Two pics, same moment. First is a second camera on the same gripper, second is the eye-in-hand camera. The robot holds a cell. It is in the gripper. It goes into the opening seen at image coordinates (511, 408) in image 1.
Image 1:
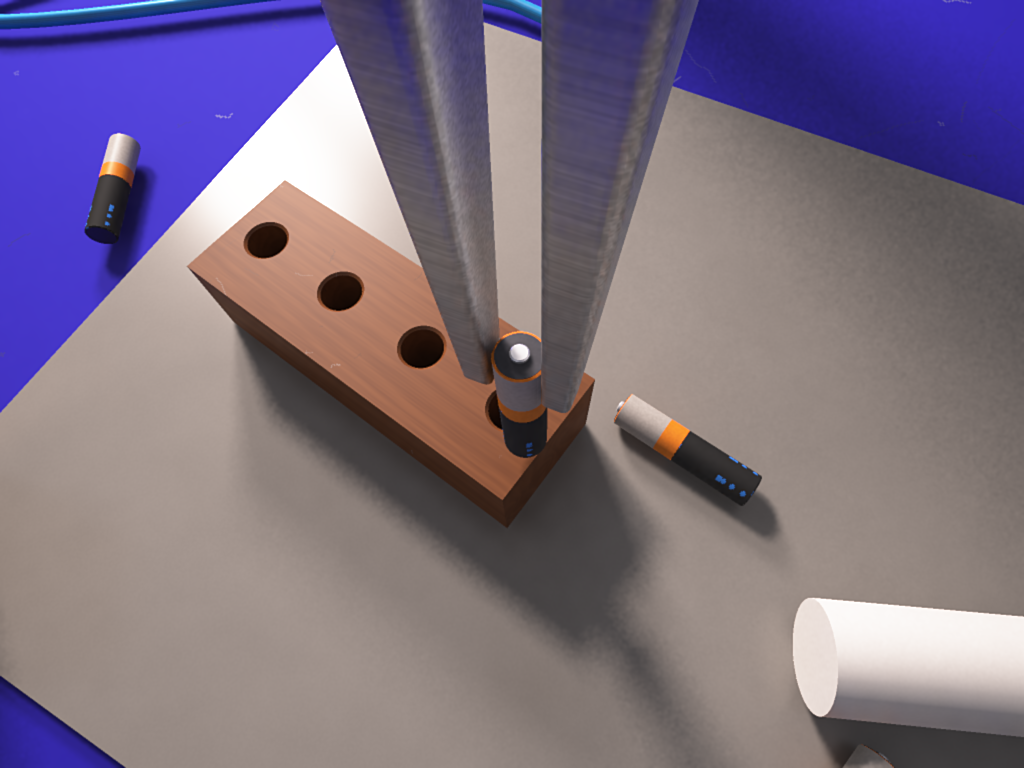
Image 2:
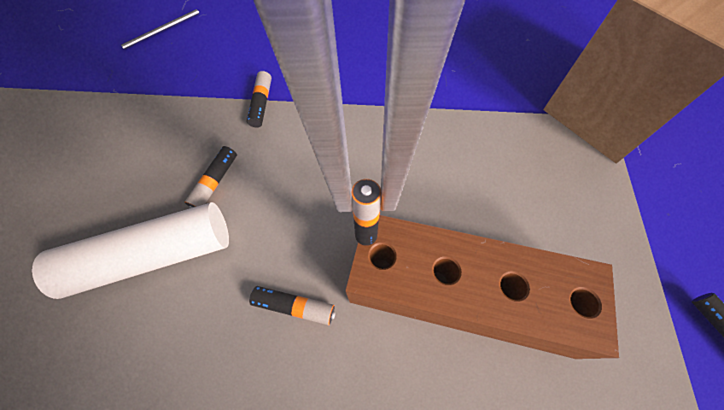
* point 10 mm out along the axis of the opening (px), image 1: x=509, y=393
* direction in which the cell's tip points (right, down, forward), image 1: [0.04, 0.42, 0.91]
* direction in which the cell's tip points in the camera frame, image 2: [0.01, 0.43, 0.90]
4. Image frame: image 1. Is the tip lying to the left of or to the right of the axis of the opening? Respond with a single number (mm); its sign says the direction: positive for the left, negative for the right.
-3.2
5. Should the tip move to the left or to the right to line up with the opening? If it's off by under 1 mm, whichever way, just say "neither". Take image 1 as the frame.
left
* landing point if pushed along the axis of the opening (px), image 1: x=525, y=446
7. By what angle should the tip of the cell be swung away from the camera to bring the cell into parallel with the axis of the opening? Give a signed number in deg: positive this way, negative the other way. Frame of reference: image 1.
0
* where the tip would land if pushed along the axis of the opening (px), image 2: x=366, y=240
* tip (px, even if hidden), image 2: x=366, y=235
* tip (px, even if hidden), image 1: x=525, y=437
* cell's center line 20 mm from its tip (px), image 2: x=366, y=218
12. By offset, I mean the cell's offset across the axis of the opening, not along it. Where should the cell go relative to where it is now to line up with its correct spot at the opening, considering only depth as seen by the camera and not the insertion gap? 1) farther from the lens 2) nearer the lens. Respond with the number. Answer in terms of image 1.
1
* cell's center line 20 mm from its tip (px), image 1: x=523, y=406
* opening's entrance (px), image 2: x=382, y=255
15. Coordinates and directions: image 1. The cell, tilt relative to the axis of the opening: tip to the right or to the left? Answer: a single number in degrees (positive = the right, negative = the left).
1
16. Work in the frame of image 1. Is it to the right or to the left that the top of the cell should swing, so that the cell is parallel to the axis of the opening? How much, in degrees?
1° right
